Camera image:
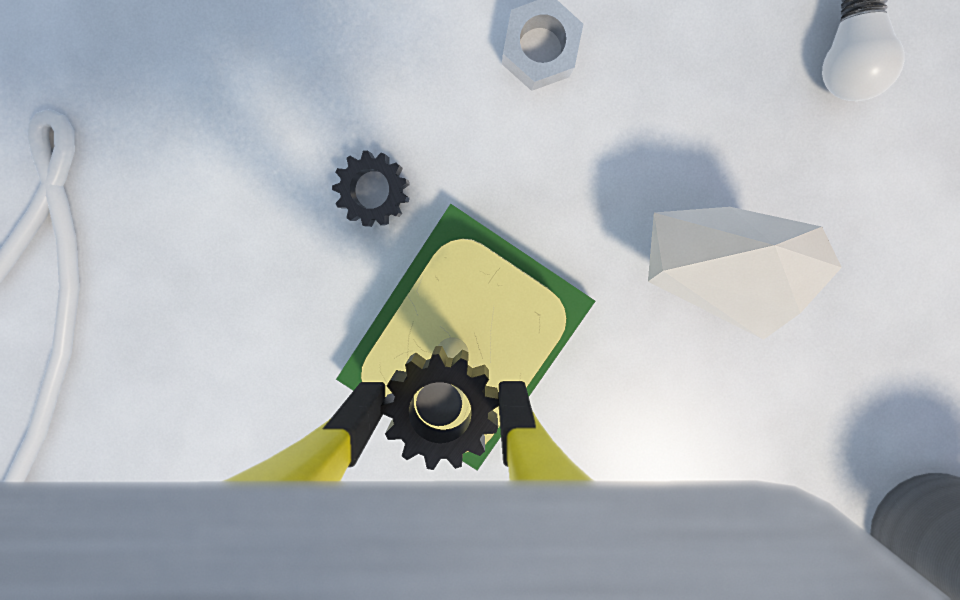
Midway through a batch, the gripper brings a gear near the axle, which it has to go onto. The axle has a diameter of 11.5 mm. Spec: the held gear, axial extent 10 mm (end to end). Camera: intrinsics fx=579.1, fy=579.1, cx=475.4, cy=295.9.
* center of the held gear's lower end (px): (442, 401)

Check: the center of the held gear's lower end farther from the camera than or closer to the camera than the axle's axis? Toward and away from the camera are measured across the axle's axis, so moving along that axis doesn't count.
closer
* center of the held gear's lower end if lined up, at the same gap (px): (438, 405)
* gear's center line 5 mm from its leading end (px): (441, 407)
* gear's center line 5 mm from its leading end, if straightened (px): (441, 407)
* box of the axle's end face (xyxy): [416, 381, 462, 426]
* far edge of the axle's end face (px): (433, 425)
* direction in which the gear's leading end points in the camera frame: [0.02, -0.11, 0.99]
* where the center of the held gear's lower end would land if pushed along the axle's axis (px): (443, 399)
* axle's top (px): (439, 403)
